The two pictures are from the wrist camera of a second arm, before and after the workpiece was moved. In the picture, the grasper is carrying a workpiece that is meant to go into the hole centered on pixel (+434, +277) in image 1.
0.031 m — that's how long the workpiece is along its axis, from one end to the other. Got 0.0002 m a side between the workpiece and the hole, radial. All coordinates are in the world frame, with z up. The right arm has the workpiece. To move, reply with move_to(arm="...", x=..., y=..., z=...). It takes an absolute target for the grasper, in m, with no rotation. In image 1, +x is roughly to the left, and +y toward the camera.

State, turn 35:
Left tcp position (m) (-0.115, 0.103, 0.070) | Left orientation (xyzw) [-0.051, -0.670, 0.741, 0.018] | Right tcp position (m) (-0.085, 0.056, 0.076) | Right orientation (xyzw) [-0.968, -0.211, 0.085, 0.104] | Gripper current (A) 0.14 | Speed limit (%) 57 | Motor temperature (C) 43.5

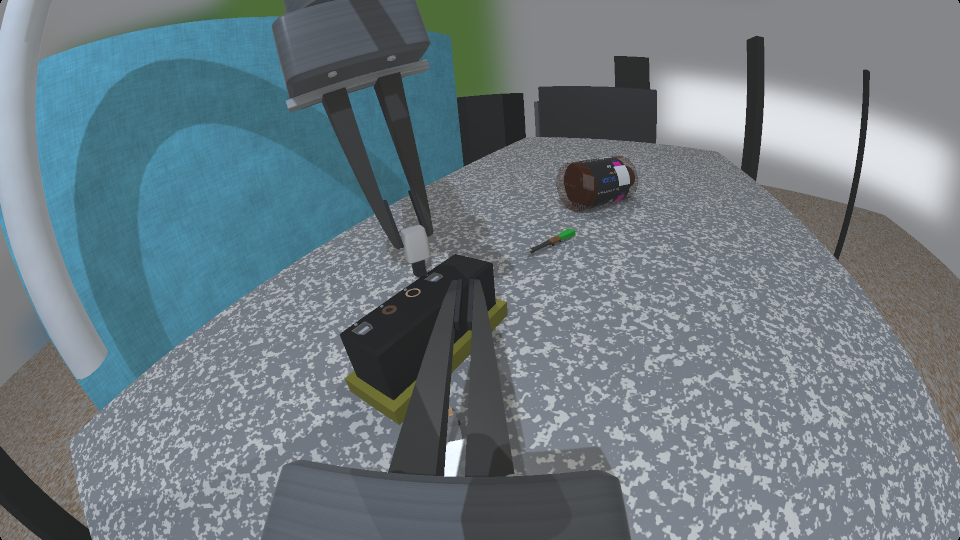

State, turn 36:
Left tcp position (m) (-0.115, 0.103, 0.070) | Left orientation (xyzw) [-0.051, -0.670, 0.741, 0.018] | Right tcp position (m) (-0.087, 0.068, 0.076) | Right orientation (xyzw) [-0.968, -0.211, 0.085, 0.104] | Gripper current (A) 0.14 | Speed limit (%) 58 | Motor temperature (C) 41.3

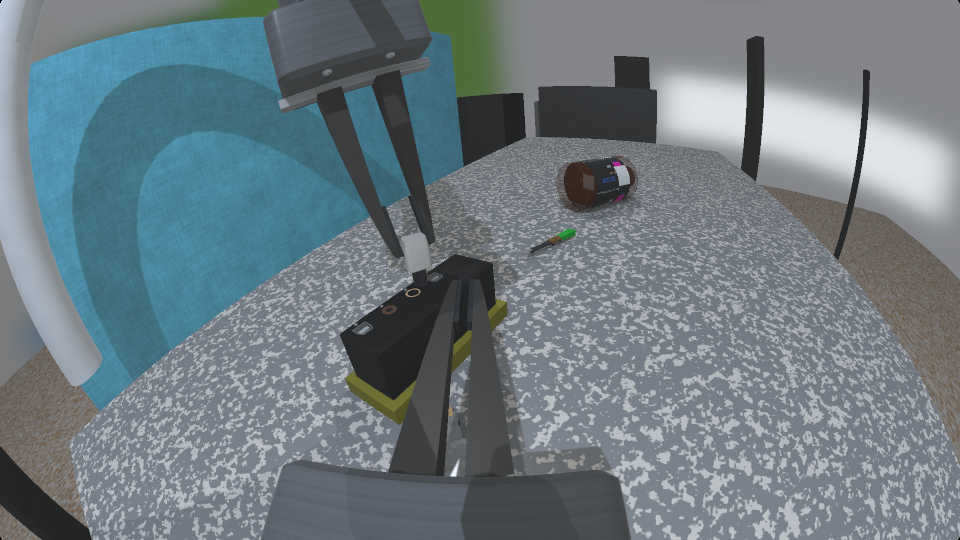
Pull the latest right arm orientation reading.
[-0.968, -0.211, 0.085, 0.104]
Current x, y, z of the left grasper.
(-0.115, 0.103, 0.070)
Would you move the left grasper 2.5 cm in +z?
move_to(arm="left", x=-0.115, y=0.103, z=0.095)
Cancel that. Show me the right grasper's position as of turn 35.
(-0.085, 0.056, 0.076)
